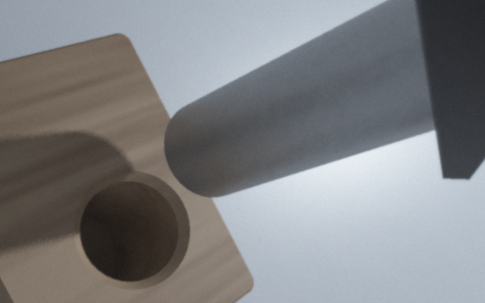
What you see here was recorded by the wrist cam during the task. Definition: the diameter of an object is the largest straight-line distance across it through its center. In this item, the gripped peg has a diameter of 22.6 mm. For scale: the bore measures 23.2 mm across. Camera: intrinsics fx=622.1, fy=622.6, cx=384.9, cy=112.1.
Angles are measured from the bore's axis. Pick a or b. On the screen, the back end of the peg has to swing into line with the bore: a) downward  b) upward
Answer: b

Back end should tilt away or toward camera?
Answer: away

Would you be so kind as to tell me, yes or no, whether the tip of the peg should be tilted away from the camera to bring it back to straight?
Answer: No

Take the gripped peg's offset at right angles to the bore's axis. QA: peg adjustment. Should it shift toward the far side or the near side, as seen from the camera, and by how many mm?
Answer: Near side, 16 mm
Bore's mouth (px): [135, 228]
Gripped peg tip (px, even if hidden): [206, 150]
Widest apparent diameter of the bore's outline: 101 px
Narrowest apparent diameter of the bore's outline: 98 px
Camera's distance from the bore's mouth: 15.5 cm
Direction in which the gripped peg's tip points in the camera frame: [-0.71, 0.26, 0.65]
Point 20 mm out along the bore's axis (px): [180, 208]
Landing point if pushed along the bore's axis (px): [173, 167]
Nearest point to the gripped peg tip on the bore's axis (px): [169, 213]
